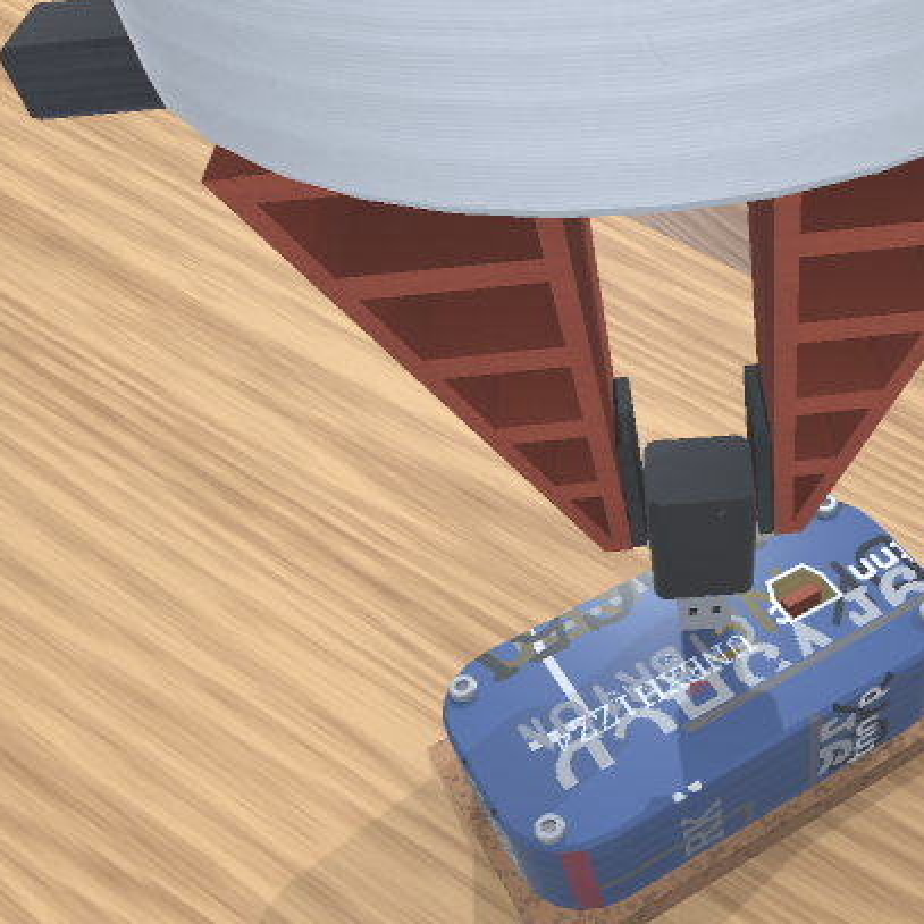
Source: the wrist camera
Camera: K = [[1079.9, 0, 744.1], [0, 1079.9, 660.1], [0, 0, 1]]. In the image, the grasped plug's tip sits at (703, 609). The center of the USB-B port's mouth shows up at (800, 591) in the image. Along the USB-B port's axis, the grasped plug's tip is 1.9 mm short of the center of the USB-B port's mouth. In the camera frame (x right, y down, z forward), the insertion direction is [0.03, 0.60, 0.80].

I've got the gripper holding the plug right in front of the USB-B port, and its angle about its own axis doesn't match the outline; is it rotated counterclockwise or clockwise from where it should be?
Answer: It's rotated 28° clockwise from where it should be.
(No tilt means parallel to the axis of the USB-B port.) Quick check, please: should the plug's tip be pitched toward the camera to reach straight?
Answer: Yes
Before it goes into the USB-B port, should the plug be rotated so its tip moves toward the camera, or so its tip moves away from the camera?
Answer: It should be rotated so its tip moves toward the camera.
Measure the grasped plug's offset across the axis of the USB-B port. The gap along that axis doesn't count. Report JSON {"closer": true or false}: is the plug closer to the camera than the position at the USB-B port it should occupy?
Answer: {"closer": true}
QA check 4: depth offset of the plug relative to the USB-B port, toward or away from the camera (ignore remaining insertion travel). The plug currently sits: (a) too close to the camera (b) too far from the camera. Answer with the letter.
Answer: a
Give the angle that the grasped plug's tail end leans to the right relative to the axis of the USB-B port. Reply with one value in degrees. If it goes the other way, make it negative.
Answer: 3
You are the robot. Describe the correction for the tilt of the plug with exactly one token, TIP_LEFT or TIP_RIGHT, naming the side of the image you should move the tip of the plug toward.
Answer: TIP_RIGHT
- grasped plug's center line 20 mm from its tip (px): (701, 535)
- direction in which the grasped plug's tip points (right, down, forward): [-0.02, 0.48, 0.88]
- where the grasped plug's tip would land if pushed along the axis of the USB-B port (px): (704, 617)
